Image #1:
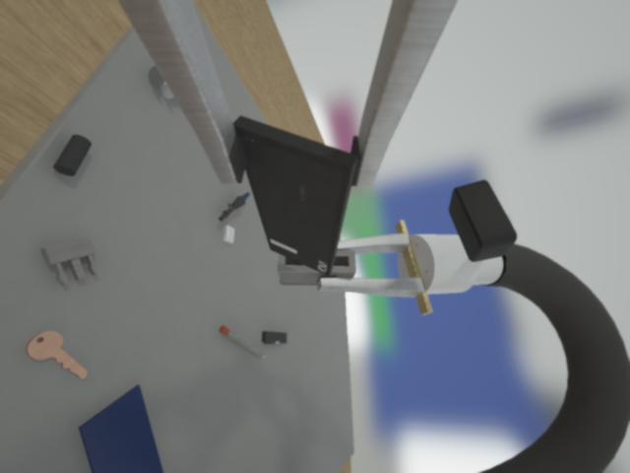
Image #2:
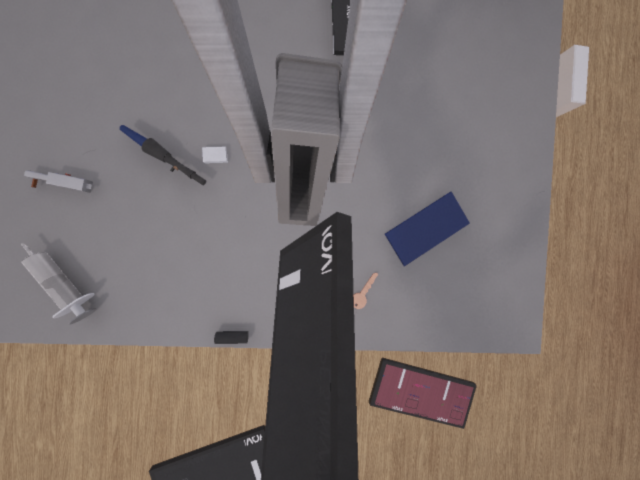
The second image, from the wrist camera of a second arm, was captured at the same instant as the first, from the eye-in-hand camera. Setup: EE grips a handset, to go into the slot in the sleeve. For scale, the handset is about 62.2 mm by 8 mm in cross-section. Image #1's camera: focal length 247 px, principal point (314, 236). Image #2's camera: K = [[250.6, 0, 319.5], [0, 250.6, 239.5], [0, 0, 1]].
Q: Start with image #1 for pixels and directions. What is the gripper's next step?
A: Roll the handset 25 degrees counterclockwise, as seen from its tail end. Move the handset 16 mm right and 6 mm away from the camera. Then slide it straight in.
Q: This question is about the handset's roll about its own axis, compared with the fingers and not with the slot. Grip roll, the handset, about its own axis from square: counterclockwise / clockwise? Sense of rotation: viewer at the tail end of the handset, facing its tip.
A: Clockwise
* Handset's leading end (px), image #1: (300, 259)
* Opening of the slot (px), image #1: (317, 260)
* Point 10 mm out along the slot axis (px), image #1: (317, 256)
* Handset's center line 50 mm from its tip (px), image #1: (299, 233)
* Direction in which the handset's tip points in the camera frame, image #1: [-0.02, 0.49, 0.87]
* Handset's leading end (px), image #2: (309, 236)
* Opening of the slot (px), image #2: (300, 192)
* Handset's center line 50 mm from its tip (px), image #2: (305, 335)
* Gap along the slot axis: 17 mm
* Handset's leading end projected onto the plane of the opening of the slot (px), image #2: (310, 208)
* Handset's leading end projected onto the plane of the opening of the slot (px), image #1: (301, 266)
